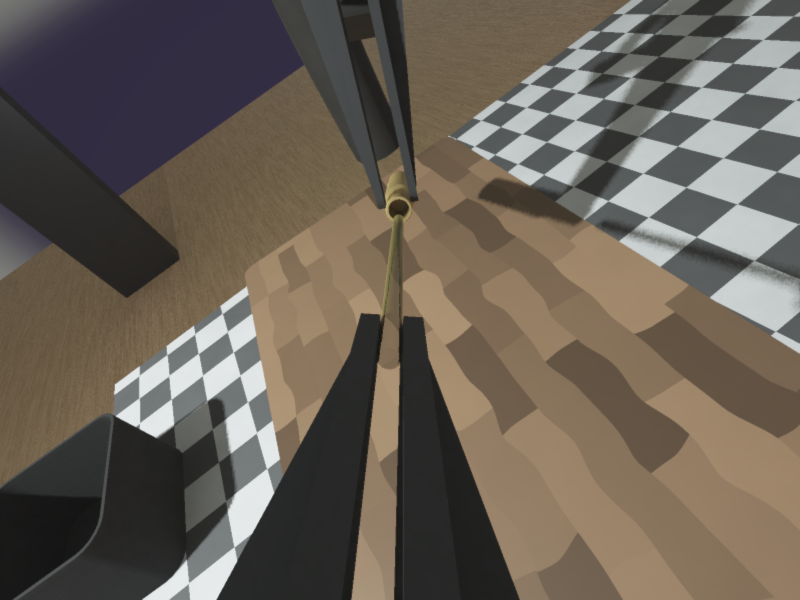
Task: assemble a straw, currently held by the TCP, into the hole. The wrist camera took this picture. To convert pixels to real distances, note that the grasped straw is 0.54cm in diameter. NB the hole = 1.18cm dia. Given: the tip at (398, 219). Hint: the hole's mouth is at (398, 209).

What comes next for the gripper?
It's lined up and straight, so slide it straight in.
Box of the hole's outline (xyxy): [388, 199, 409, 220]
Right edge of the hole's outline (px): (409, 209)
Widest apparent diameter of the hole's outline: 21 px
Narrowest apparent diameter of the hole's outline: 21 px
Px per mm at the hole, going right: 1.8
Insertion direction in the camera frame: [0.00, -0.37, 0.93]
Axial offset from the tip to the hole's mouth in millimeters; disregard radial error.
Unclear from nearly end-on: about 8 to 34 mm. A side view would help.
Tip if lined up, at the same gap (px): (398, 217)
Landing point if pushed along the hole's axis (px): (399, 212)
